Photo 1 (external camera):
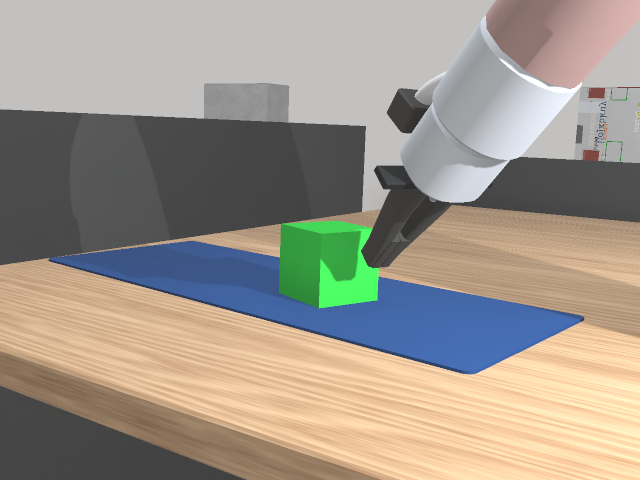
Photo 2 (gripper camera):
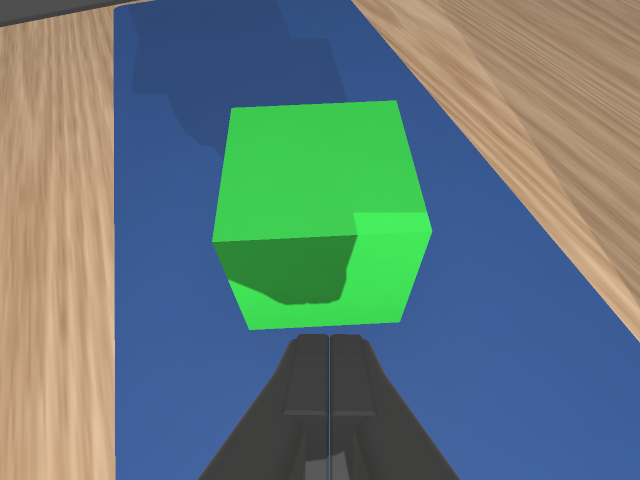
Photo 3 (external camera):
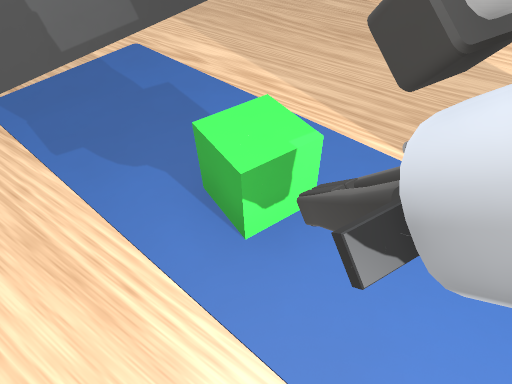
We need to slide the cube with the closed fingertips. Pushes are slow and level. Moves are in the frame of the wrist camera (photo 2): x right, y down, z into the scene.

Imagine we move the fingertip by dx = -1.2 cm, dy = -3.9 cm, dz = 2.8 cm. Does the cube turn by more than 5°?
Yes

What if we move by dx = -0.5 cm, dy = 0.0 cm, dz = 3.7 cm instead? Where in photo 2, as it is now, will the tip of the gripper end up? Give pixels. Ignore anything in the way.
[313, 337]

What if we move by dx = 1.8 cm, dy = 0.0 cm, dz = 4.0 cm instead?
[373, 333]
